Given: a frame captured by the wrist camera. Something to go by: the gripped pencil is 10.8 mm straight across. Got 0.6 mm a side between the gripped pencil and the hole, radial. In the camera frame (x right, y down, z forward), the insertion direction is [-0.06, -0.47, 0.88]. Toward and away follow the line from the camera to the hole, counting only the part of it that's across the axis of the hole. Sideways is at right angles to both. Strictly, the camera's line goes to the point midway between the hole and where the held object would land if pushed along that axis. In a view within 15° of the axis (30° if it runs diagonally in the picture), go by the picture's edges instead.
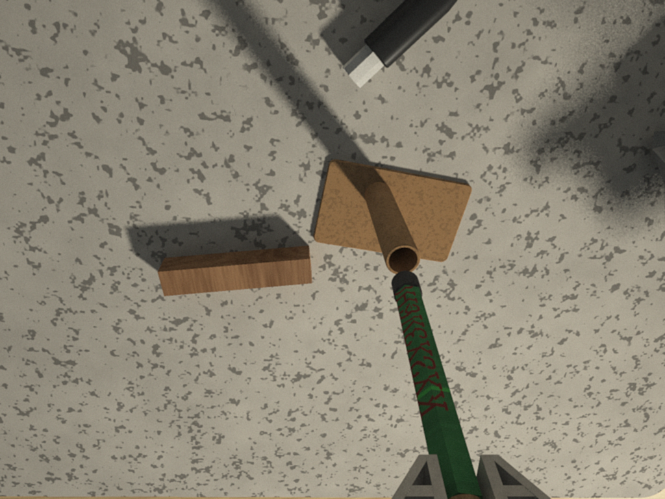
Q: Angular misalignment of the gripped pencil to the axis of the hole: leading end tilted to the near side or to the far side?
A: Far side
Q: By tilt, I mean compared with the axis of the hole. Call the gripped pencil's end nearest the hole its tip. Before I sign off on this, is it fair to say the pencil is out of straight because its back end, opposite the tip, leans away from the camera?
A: No
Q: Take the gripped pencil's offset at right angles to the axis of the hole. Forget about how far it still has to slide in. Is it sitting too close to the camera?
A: No
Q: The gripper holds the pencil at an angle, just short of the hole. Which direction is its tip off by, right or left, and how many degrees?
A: Right, 2.8 degrees
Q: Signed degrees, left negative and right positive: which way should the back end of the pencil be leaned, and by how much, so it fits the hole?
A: +2.8°
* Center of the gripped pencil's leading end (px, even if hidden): (404, 281)
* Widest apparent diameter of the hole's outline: 29 px
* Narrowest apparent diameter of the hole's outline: 25 px
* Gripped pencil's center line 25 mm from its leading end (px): (413, 316)
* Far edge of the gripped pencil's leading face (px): (407, 290)
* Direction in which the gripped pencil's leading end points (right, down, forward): [0.00, -0.45, 0.89]
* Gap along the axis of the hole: 7.8 mm
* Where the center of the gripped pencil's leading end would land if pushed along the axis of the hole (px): (401, 271)
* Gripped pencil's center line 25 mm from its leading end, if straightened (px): (418, 318)
